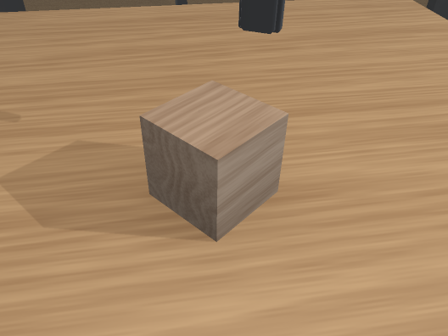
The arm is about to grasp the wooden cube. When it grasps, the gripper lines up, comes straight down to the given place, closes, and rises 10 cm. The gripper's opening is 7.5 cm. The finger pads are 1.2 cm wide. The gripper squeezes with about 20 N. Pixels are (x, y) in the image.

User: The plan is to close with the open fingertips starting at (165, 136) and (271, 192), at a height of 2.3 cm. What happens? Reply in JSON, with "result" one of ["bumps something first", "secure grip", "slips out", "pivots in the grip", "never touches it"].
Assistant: {"result": "secure grip"}
